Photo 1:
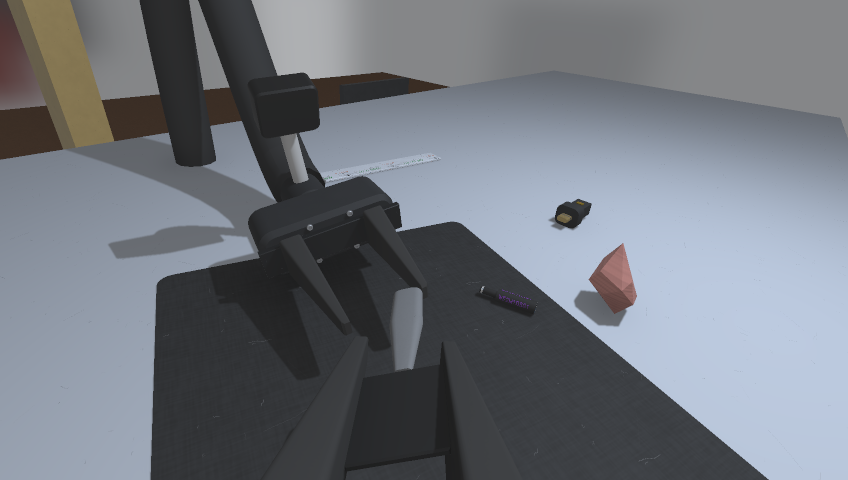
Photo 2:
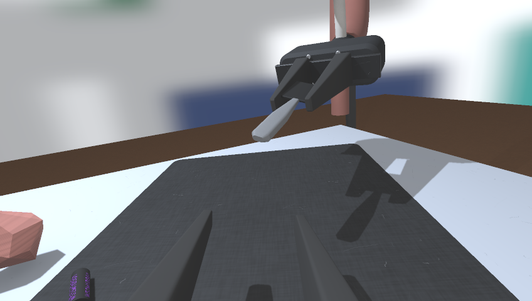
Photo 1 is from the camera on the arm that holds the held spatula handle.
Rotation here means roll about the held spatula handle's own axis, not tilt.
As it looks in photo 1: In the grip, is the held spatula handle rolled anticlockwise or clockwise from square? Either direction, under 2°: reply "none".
Anticlockwise
